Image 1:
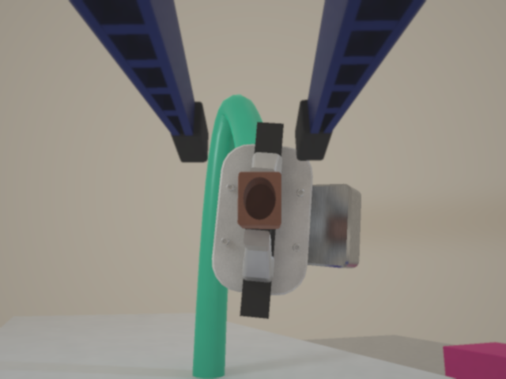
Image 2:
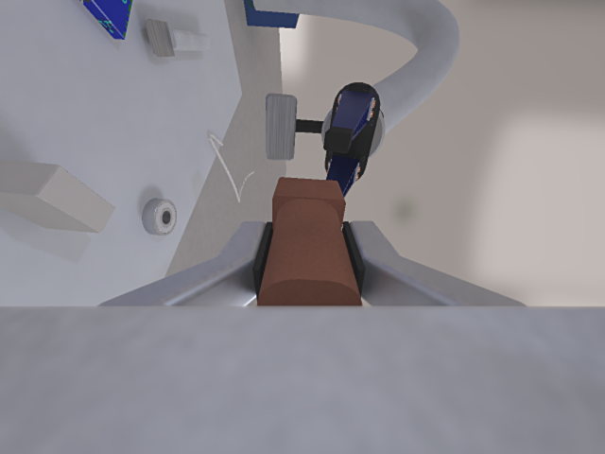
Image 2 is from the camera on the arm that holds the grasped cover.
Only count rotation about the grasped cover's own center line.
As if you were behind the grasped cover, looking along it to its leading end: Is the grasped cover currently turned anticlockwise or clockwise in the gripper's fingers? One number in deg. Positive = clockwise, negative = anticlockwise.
4
